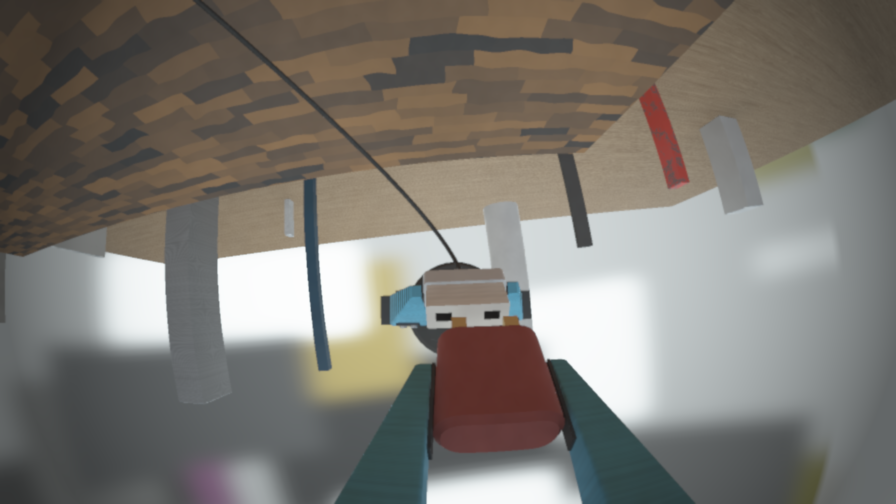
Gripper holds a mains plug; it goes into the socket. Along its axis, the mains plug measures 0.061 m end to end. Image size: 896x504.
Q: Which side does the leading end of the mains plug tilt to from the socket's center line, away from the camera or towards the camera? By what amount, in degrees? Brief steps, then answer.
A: If it were straight, the mains plug would be seen about 42° from end-on
It's seen about 36° from end-on
Its back end leans 42 - 36 = 6° towards the camera, so its leading end points away from the camera
Final answer: Away, 6°

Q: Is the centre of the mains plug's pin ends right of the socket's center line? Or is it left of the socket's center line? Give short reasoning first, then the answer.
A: Leading end at (484,319), socket at (468,316)
Gap along the axis ≈ 7.2 mm
Pushed straight in, it lands at (482,309)
Its miss has a component of 15.2 px right
Scale that way ≈ 2.22 px/mm
Offset = 15.2 / 2.22 = 6.8 mm
Final answer: Right

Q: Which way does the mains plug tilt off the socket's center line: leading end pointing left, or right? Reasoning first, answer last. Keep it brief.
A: Leading end at (484,319)
50 mm back along its center line: (497,410)
If it were straight, that would be at (502,418)
The difference has a component of 4.9 px left
At about 3.15 px/mm, that's 4.9 / 3.15 = 1.6 mm
Its back end leans asin(1.6 / 50) = 2° that way, so its leading end points right
Final answer: Right

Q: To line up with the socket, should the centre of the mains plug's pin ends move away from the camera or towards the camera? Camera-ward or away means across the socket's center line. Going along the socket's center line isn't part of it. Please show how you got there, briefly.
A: Leading end at (484,319), socket at (468,316)
Gap along the axis ≈ 7.2 mm
Pushed straight in, it lands at (482,309)
Its miss has a component of 4.7 px towards the camera
Scale that way ≈ 1.67 px/mm
Offset = 4.7 / 1.67 = 2.8 mm
Final answer: Away

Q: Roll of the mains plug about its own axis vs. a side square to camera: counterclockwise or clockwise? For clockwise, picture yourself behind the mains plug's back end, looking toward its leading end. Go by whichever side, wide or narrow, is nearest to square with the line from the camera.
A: Clockwise
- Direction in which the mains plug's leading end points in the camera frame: [-0.01, -0.40, 0.92]
